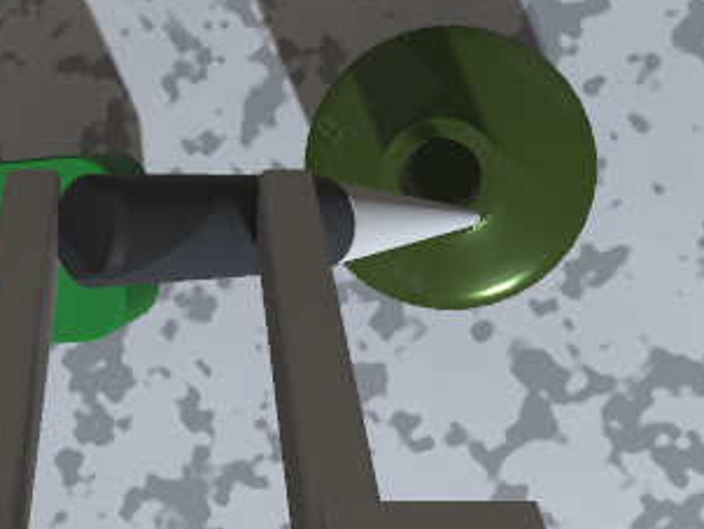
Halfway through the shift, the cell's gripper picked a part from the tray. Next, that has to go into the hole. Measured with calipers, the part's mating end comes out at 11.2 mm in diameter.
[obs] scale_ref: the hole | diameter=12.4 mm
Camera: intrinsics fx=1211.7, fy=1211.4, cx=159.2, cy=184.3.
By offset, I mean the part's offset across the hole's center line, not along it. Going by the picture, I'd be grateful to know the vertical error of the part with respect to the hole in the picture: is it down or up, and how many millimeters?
Down, 5 mm

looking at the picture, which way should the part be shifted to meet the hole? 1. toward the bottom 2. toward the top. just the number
2

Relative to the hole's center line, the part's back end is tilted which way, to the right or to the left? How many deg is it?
32° left

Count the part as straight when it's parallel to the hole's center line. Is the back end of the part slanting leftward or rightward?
It slants leftward.

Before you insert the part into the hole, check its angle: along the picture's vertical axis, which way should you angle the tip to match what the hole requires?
Up

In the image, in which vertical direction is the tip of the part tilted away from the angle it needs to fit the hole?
Down

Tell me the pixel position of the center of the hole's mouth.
(439, 178)

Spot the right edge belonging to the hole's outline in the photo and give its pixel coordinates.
(481, 178)

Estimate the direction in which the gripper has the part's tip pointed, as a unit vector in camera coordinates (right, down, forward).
[0.73, 0.00, 0.69]

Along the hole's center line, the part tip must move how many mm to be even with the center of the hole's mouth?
Can't tell exactly from nearly end-on: probably 0 to 19 mm. A side view would settle it.

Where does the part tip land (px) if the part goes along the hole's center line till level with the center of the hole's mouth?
(473, 213)
